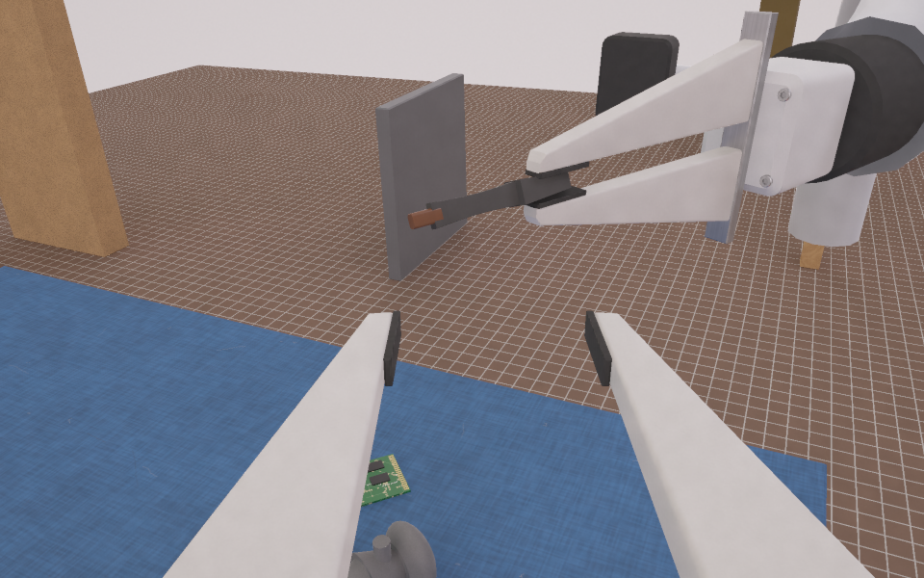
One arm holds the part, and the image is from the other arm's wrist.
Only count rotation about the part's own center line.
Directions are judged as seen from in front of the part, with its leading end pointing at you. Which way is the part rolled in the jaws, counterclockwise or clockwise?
counterclockwise
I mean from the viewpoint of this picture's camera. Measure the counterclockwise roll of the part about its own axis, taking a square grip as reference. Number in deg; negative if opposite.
22
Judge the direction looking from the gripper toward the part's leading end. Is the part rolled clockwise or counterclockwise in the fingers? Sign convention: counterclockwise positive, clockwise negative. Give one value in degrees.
-22
